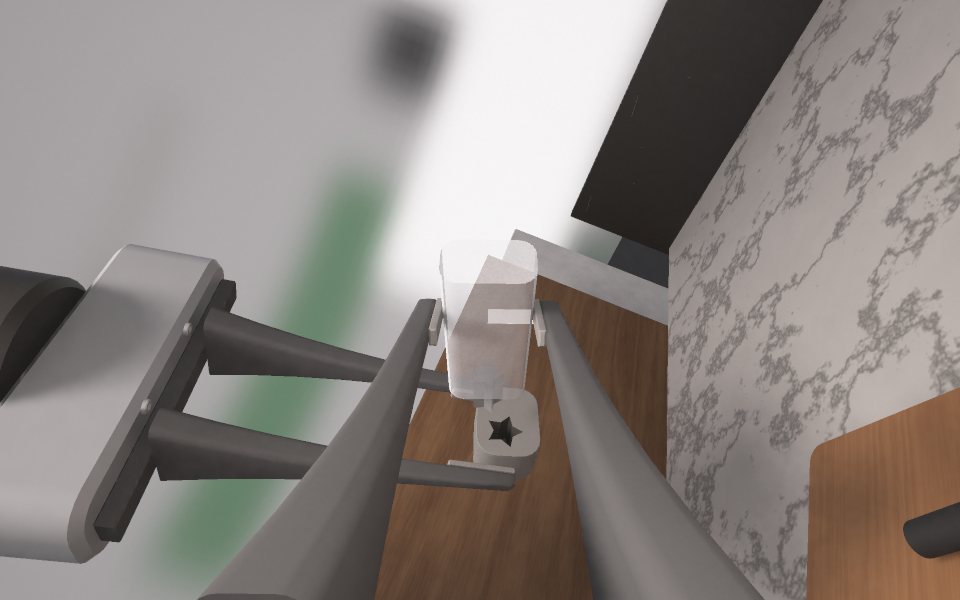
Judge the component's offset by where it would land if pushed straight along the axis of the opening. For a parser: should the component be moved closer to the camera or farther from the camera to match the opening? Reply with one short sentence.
It should be moved closer to the camera.
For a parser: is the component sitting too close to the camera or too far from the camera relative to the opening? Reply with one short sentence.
It is too far from the camera.
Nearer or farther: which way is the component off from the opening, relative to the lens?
Farther
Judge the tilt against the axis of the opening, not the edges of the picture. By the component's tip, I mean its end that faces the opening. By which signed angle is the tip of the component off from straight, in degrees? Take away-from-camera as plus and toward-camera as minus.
+8°
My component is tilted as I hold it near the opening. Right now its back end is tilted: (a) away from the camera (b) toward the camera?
b
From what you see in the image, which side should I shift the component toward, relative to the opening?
The right
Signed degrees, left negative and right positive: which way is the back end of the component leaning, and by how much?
-4°
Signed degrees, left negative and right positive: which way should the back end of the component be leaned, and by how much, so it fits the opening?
+4°
